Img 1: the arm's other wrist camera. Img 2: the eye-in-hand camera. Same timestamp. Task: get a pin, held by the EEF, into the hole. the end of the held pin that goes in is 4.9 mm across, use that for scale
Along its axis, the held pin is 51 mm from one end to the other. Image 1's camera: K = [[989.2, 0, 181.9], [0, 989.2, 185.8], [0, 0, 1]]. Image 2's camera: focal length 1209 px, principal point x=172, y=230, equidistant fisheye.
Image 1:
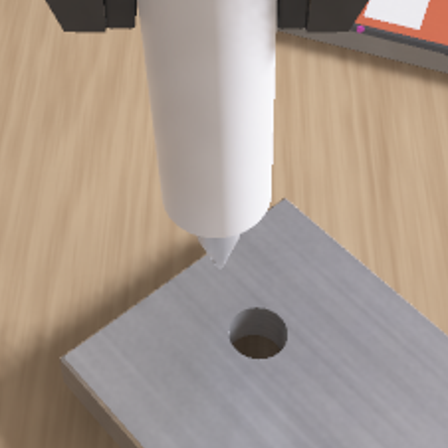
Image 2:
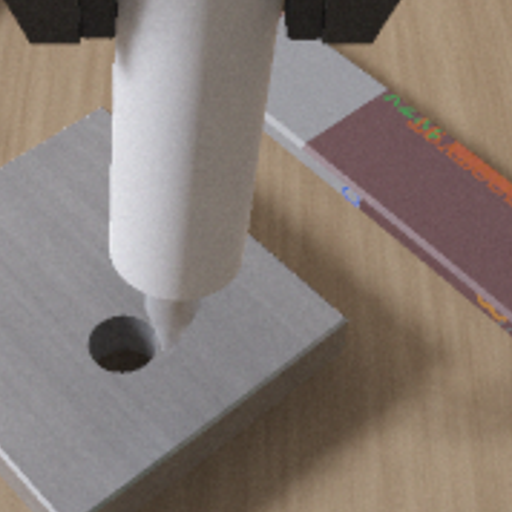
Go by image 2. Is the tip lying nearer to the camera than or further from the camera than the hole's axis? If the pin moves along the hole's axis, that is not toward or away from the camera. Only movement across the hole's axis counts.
Nearer

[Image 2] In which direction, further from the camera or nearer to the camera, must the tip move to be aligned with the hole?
Further
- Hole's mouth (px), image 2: x=122, y=343
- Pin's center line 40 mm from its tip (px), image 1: x=208, y=19
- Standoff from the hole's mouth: 6.4 mm
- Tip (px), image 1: x=219, y=266
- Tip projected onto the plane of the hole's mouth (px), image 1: x=218, y=296
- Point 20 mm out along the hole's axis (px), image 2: x=115, y=218
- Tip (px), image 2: x=167, y=351
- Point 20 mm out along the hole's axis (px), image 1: x=269, y=233

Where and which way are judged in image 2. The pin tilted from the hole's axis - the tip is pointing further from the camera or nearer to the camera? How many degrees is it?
Nearer, 3°

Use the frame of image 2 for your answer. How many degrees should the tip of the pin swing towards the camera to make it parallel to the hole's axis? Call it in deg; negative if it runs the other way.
-3
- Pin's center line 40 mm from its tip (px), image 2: x=197, y=12
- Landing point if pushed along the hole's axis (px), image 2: x=168, y=387

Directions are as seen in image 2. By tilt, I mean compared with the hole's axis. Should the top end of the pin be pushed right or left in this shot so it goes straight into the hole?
Left.

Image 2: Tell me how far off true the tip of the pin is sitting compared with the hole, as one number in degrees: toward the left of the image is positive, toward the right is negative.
3°

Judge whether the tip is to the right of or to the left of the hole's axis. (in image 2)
Right

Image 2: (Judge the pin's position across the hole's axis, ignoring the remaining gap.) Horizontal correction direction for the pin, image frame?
left
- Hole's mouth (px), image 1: x=258, y=333

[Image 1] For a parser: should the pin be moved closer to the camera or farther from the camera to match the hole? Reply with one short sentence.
It should be moved closer to the camera.
